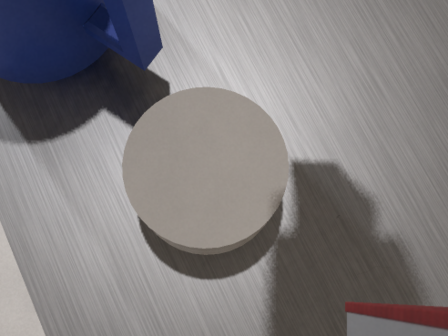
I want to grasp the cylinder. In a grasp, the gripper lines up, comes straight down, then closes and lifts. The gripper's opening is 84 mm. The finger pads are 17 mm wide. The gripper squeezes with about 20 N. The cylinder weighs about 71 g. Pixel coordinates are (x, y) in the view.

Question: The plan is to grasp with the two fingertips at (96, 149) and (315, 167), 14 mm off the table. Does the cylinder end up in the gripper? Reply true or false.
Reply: true
